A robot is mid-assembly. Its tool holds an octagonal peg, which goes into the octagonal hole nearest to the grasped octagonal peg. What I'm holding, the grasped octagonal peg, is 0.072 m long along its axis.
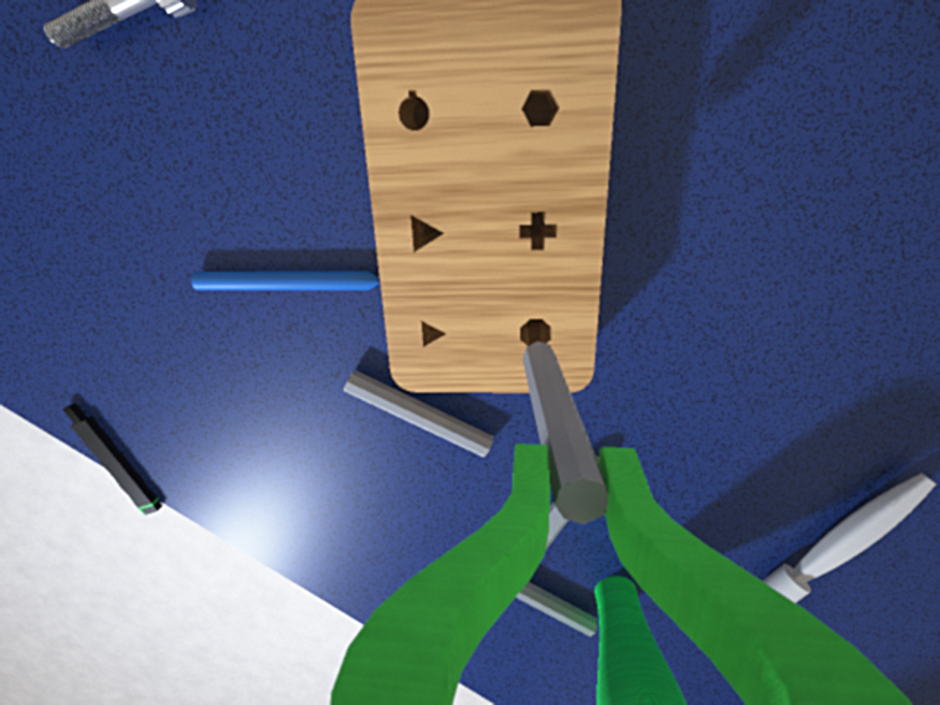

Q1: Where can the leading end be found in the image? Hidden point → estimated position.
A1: (538, 356)

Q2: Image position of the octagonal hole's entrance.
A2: (535, 333)

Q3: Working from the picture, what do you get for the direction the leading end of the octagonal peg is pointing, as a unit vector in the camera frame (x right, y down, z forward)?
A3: [0.02, -0.37, 0.93]

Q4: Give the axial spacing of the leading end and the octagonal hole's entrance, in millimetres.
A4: 24

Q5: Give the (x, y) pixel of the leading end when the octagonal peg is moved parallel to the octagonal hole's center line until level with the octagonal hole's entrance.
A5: (535, 329)

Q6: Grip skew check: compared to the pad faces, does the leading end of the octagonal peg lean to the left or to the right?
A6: left

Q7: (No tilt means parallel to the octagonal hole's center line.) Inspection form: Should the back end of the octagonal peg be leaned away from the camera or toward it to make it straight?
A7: The back end should be leaned 2° away from the camera.

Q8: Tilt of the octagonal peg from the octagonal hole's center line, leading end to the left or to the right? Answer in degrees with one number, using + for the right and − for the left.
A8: -4

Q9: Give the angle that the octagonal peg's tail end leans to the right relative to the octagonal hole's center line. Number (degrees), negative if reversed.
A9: 4

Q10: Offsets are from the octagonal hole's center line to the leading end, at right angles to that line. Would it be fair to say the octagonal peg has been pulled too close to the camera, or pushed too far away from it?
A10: pulled

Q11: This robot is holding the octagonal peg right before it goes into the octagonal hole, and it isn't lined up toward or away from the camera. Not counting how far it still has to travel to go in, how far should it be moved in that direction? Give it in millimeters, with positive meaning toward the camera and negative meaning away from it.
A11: -2 mm
